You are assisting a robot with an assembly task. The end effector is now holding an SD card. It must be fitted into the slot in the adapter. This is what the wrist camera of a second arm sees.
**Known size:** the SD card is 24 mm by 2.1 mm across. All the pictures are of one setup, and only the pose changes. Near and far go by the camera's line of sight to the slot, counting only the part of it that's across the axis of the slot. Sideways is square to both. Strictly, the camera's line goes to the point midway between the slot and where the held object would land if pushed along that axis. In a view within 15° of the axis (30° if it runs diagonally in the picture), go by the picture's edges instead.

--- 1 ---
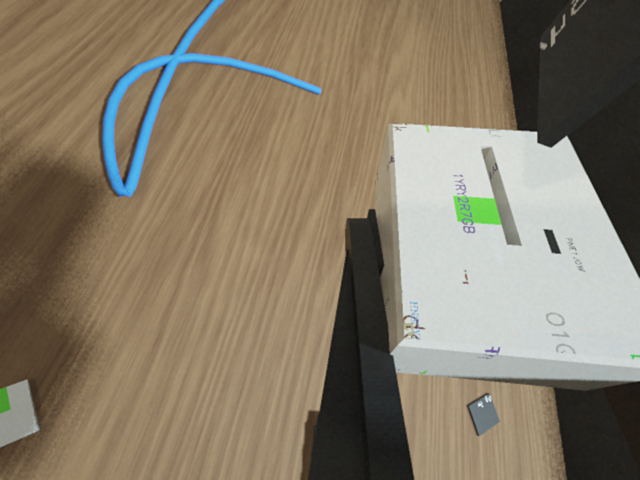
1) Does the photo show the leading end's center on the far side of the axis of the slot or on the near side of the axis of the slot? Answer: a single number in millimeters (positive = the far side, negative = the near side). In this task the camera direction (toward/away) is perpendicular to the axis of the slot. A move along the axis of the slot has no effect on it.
4

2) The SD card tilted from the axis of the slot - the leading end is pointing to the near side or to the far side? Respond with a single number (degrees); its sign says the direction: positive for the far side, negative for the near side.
3
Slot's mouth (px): [498, 190]

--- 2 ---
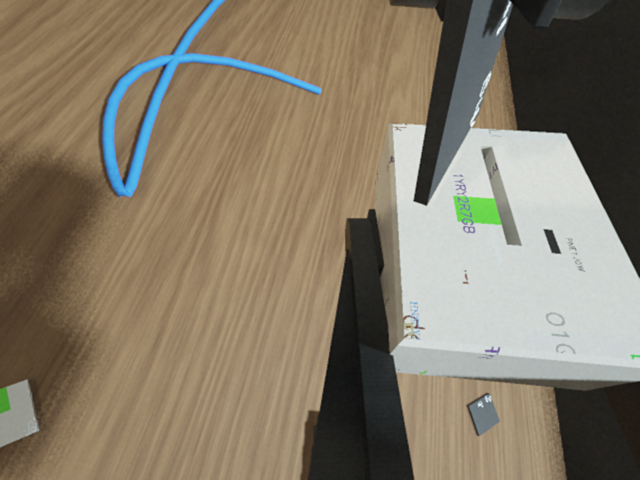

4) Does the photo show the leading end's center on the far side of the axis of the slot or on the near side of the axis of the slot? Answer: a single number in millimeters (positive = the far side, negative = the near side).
-8
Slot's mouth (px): [498, 190]

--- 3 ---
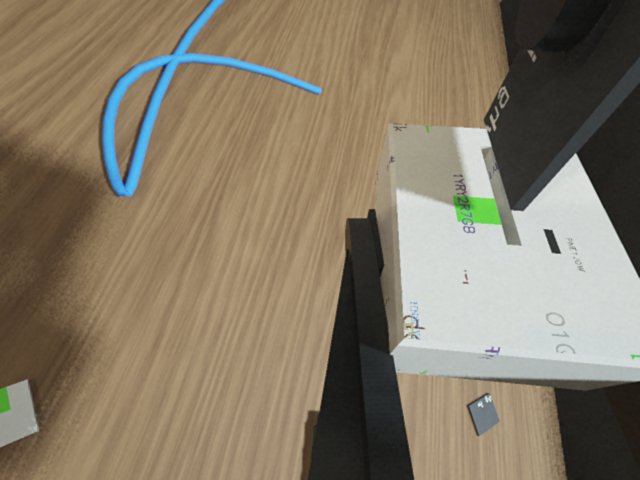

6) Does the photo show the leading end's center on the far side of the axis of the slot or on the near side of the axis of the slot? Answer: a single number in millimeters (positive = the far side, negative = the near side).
4

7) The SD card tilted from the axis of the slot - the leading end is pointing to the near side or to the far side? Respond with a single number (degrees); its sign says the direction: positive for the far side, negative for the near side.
0
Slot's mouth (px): [498, 190]

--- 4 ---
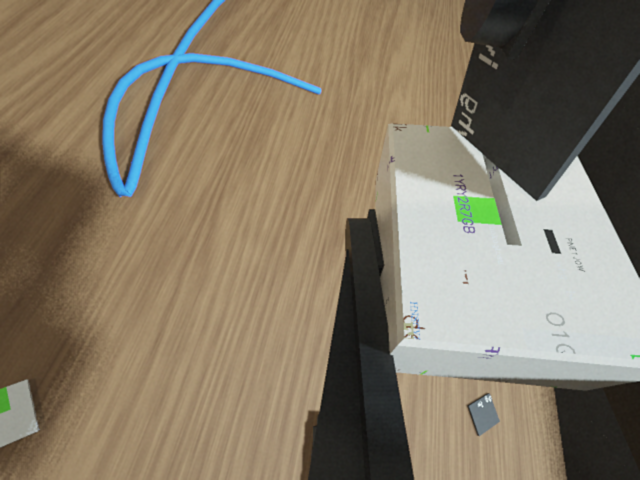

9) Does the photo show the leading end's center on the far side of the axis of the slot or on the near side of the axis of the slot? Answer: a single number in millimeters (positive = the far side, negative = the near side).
6
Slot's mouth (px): [498, 190]

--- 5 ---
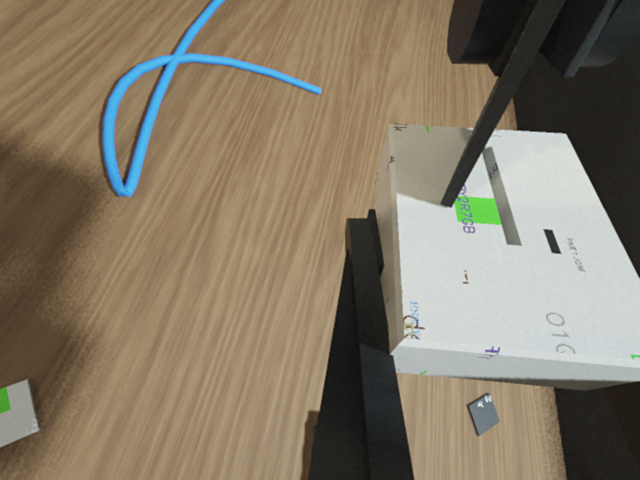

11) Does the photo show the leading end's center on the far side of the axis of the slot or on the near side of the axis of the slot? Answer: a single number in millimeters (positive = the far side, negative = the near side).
2

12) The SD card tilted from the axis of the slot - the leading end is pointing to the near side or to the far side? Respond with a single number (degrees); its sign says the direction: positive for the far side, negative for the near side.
1
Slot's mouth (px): [498, 190]

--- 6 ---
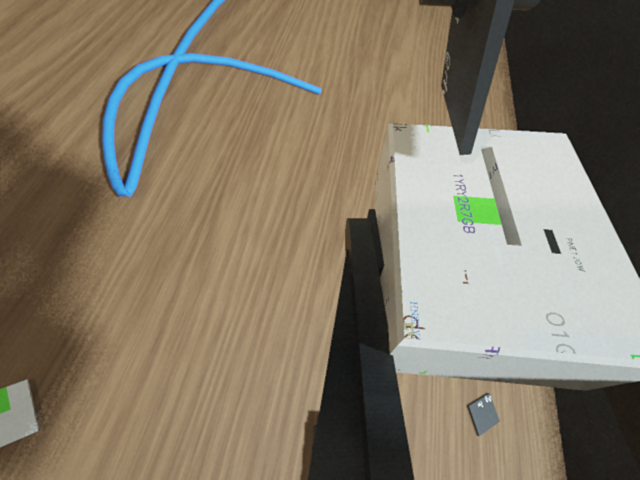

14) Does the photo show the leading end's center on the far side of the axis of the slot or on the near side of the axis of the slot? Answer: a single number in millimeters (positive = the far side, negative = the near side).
12
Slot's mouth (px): [498, 190]
